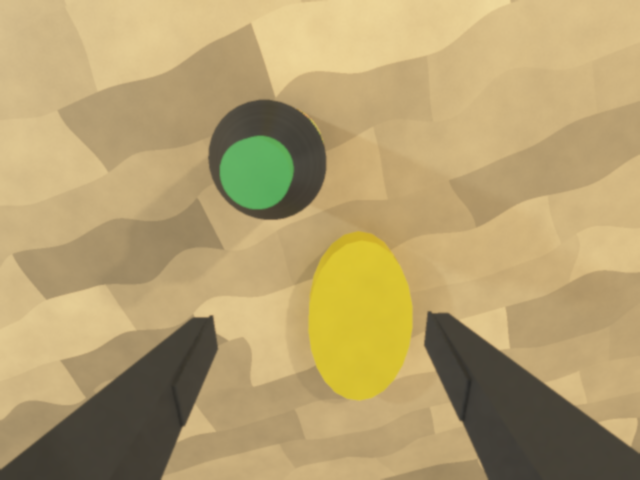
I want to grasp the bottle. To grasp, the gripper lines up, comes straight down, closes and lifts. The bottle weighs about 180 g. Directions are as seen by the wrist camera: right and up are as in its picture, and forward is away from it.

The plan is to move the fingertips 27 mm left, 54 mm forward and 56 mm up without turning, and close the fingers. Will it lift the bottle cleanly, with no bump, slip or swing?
Yes.

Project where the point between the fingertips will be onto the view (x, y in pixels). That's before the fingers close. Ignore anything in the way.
[263, 178]

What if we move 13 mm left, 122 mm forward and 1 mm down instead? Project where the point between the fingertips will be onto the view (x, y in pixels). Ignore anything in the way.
[301, 282]

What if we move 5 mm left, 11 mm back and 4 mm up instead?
[302, 326]

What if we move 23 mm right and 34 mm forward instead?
[378, 307]
